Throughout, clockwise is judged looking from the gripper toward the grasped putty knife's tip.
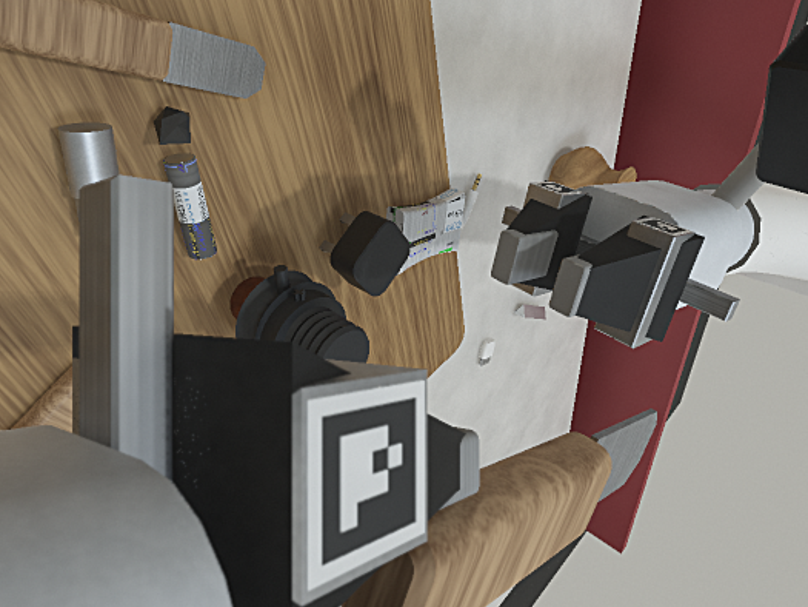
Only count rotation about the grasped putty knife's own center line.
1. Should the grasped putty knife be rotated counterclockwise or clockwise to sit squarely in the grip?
counterclockwise
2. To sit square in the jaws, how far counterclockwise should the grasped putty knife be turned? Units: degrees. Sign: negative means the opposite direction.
22
